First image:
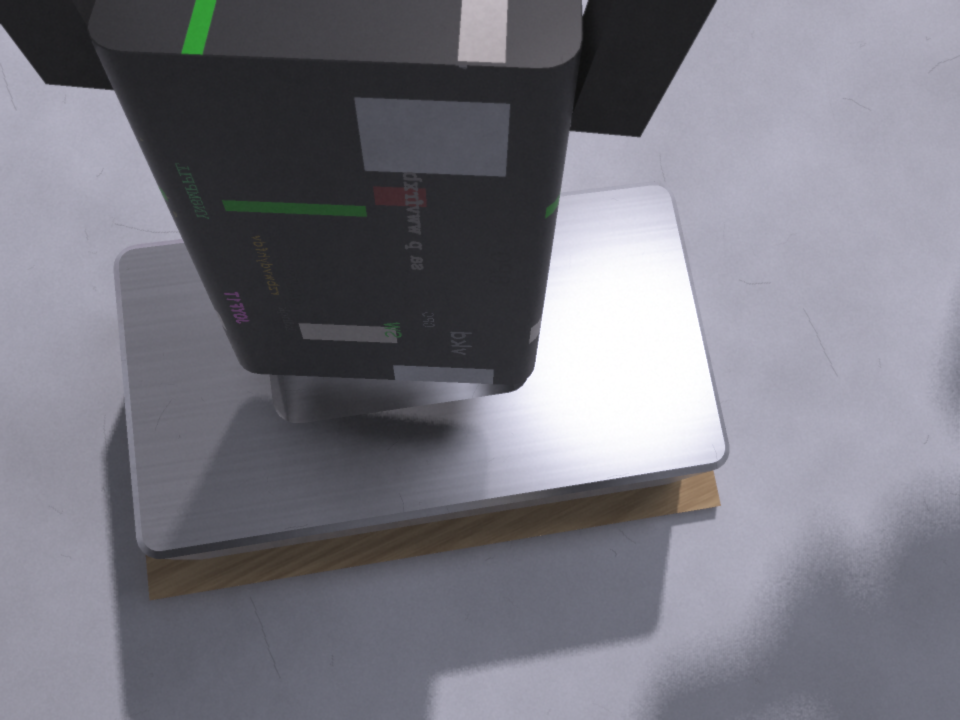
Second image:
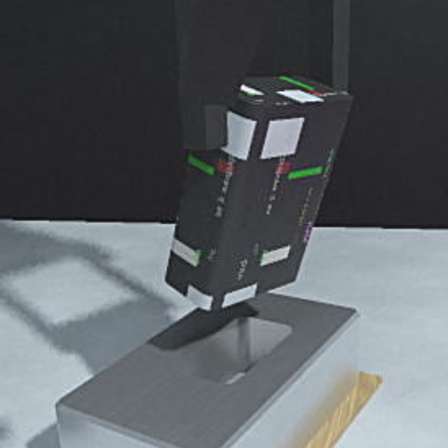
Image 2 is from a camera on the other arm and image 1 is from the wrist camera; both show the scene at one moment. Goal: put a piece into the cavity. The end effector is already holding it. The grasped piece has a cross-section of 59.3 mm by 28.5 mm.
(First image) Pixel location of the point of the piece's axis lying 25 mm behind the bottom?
(380, 245)
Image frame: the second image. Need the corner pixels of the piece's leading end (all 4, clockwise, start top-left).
(159, 278), (253, 250), (300, 279), (207, 313)
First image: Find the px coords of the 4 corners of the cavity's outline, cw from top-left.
(261, 303), (512, 270), (533, 389), (275, 427)
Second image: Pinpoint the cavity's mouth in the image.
(235, 347)
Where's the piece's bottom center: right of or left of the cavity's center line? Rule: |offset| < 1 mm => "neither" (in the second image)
neither
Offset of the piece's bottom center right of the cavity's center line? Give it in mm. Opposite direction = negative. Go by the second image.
-0.4
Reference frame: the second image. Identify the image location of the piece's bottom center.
(232, 279)
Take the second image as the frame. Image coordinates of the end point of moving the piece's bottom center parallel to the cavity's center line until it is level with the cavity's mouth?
(234, 345)
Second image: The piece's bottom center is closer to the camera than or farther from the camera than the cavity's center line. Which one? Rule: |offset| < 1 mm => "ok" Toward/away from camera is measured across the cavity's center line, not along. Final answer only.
farther
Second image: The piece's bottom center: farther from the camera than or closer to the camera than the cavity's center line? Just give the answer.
farther
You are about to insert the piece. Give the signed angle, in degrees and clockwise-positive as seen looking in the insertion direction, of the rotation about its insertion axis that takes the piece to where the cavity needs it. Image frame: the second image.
-12°
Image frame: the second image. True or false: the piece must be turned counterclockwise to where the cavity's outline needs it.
True
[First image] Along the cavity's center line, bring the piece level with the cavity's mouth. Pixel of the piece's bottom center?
(392, 352)
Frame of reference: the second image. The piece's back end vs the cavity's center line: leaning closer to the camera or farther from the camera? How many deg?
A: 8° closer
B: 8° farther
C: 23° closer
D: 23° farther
A
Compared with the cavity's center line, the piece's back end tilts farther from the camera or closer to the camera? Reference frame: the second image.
closer
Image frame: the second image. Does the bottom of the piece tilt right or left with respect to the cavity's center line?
left
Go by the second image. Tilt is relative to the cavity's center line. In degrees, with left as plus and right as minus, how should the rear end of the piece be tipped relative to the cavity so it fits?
+14°
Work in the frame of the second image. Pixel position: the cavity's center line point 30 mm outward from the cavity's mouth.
(233, 283)
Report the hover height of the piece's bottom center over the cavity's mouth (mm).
31.3
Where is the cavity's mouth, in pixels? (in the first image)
(397, 346)
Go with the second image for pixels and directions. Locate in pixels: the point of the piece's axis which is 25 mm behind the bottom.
(246, 226)
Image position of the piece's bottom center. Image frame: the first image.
(390, 317)
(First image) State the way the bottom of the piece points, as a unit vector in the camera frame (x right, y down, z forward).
[-0.02, 0.47, 0.88]
